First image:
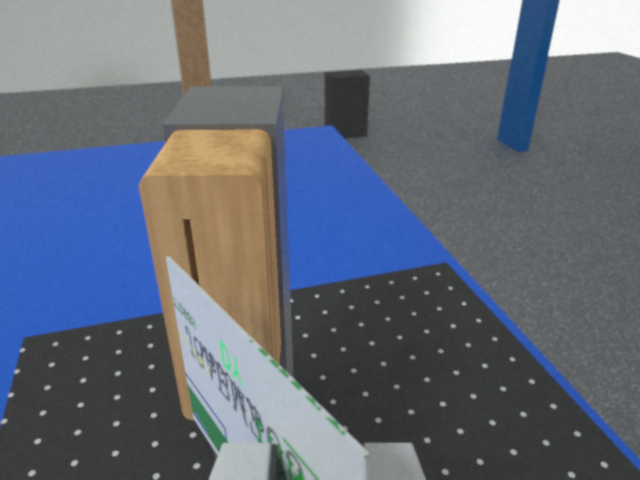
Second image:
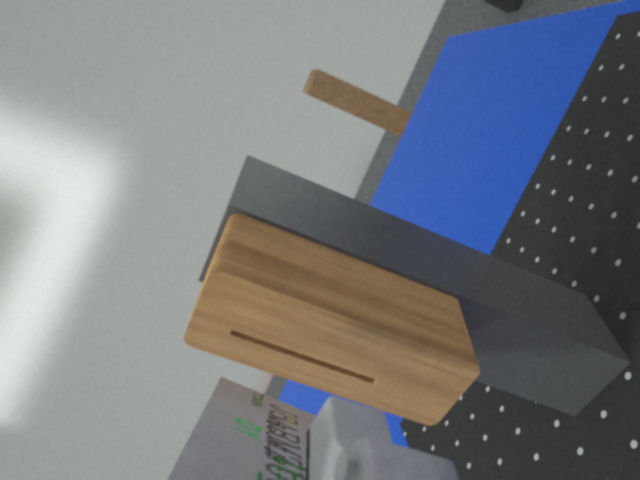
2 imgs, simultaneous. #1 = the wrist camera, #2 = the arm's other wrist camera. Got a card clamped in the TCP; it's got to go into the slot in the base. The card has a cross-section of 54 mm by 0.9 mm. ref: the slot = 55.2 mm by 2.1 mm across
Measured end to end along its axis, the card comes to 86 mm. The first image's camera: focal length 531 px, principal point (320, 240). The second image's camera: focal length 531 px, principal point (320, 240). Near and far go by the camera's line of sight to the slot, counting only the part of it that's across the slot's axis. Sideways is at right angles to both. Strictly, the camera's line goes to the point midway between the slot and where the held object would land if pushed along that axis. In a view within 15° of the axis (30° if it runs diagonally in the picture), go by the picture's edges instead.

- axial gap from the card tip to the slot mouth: 23.5 mm
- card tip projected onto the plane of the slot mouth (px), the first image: (197, 293)
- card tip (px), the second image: (299, 410)
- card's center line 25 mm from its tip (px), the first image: (216, 387)
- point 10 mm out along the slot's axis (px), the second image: (303, 379)
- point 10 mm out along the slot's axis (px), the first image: (191, 313)
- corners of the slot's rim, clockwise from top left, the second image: (232, 330), (375, 379), (372, 383), (230, 335)
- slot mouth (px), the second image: (304, 358)
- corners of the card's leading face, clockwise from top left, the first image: (166, 261), (169, 260), (195, 412), (192, 413)
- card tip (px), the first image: (181, 342)
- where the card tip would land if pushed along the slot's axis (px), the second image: (303, 357)
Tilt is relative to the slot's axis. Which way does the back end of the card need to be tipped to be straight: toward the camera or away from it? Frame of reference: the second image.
The back end needs to be tipped away from the camera.
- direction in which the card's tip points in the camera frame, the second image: [-0.07, 0.04, 1.00]
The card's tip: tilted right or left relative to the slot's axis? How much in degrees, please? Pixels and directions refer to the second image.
3.2 degrees left
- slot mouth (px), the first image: (197, 294)
